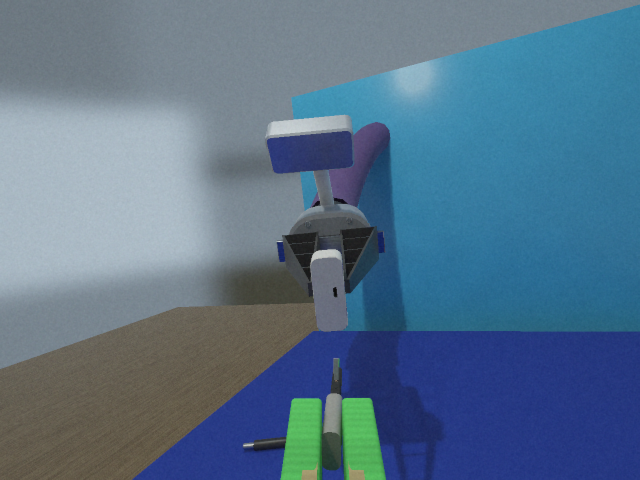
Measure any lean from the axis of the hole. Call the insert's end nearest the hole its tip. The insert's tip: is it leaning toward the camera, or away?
away

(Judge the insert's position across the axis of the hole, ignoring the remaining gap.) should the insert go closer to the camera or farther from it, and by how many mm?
closer to the camera, 11.5 mm

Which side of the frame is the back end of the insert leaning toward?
Left

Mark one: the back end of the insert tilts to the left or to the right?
left

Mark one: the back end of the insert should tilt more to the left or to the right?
right

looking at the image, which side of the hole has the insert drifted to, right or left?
right

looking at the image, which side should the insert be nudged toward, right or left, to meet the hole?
left

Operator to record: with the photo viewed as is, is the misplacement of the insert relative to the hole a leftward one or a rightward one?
Rightward
